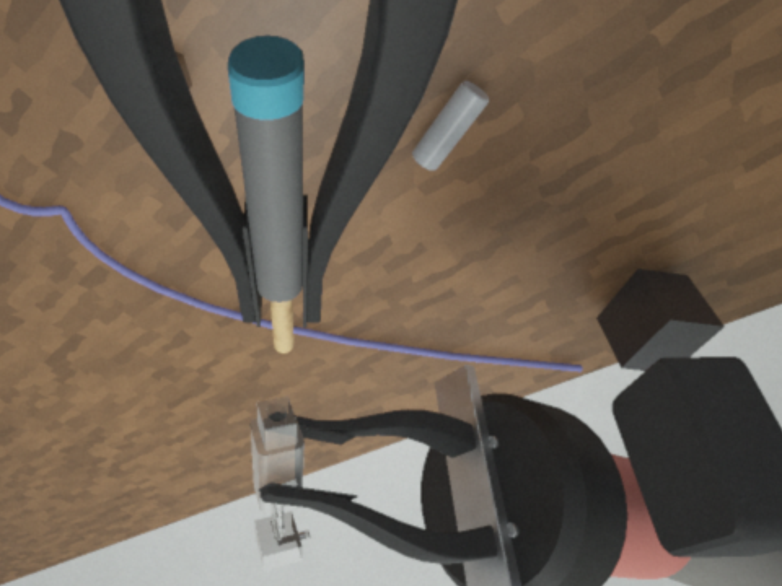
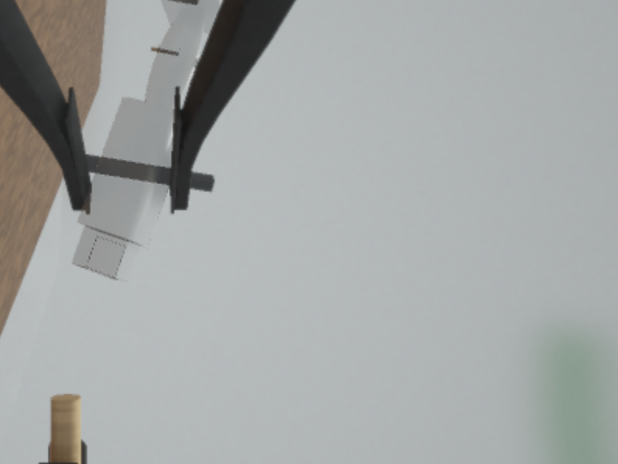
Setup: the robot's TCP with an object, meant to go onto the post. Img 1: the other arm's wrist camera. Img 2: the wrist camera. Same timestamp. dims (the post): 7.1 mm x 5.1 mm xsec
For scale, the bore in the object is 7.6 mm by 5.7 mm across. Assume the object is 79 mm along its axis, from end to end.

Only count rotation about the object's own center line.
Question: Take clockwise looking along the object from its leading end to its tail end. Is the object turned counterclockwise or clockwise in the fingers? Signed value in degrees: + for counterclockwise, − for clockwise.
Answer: +16
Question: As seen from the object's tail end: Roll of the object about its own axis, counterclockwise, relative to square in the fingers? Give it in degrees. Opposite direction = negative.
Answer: -16
